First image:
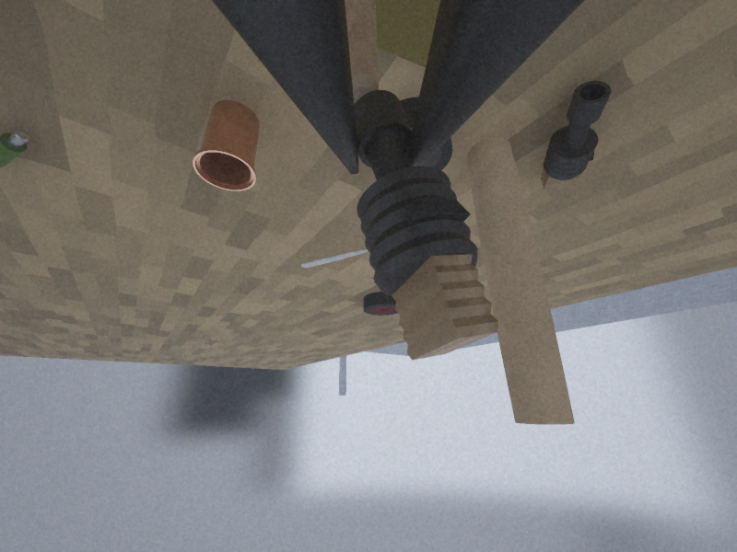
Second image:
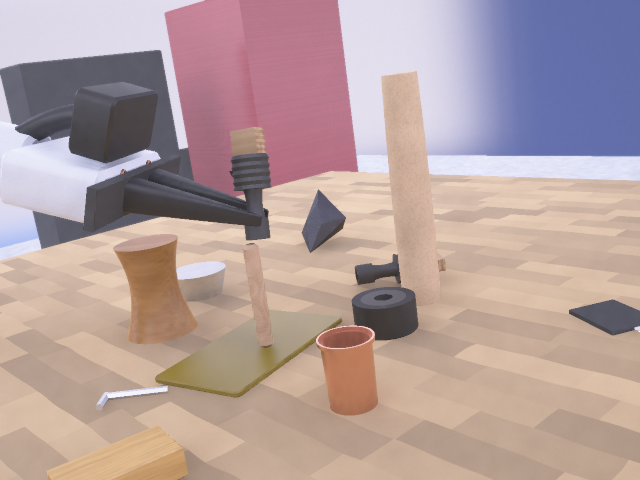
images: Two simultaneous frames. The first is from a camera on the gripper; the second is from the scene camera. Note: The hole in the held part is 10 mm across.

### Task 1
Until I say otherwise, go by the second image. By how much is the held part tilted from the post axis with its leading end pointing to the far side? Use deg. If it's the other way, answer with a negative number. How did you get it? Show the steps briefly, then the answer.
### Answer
If it were straight, the held part would be seen about 77° from end-on
It's seen about 88° from end-on
Its back end leans 88 - 77 = 11° to the far side, so its leading end points to the near side
Answer: -11

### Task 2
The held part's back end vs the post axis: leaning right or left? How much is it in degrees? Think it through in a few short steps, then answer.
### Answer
Leading end at [258, 239]
50 mm back along its center line: [249, 152]
If it were straight, that would be at [244, 153]
The difference has a component of 4.7 px right
At about 1.77 px/mm, that's 4.7 / 1.77 = 2.7 mm
Its back end leans asin(2.7 / 50) = 3° that way, so its leading end points left
Answer: 3° right

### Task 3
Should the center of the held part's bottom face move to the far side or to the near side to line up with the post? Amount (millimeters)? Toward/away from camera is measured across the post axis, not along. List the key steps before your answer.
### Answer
The second image: leading end at [258, 239], post at [250, 244]
The first image: leading end at [375, 115], post at [361, 96]
Let g be the gap along the axis, d the offset away from the second image's camera, and s the offset to the right in the second image
s ≈ 5.1 mm
In the second image it looks 2.0 mm out along the axis: 0.97 g + 0.23 d = 2.0
In the first image it looks 3.9 mm across the axis (right is positive): 0.94 d + 0.34 s = 3.9
Solving: g = 1.5 mm, d = 2.3 mm
Answer: 2.3 mm to the near side

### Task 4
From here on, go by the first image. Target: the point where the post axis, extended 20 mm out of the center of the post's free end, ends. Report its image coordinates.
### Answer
[361, 157]

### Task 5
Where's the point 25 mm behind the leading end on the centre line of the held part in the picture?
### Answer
[399, 188]

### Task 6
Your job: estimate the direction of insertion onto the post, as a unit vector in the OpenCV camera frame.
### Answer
[-0.01, -0.93, 0.37]

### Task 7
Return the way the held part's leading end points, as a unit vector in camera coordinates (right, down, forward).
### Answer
[-0.22, -0.90, 0.38]

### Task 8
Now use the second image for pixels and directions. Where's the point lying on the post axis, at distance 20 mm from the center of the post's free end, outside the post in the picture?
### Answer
[244, 210]

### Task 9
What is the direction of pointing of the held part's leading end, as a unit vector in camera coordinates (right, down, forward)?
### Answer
[0.10, 0.99, 0.04]

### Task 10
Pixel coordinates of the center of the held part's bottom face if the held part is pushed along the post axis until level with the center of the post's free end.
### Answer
[258, 241]

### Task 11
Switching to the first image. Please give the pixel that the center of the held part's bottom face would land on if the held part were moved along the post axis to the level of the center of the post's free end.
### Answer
[375, 110]

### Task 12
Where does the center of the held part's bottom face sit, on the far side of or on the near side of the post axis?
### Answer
Far side

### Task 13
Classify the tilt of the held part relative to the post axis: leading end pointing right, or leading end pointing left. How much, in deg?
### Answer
12° left

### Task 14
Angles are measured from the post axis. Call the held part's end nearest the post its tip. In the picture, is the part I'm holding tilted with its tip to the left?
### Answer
Yes
